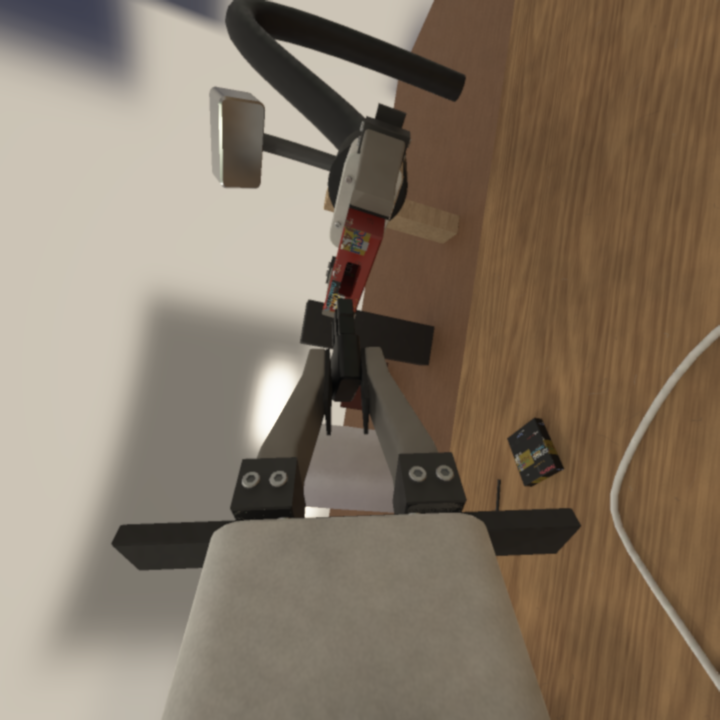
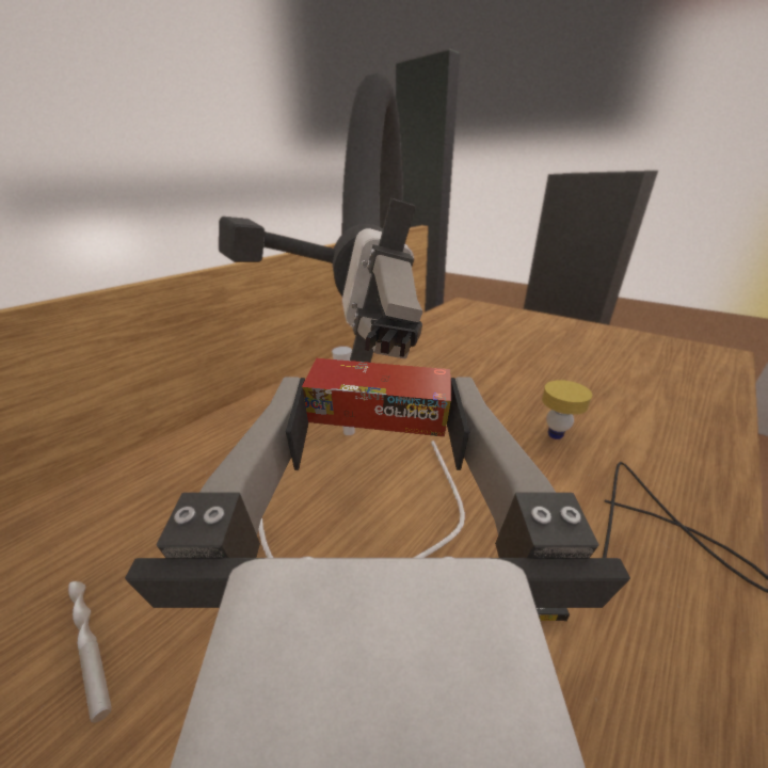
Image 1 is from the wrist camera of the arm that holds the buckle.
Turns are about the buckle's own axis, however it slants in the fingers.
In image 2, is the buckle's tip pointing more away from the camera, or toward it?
Toward
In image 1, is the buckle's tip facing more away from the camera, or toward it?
Away
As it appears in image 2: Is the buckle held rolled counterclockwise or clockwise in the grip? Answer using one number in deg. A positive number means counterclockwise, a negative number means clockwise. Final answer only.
10
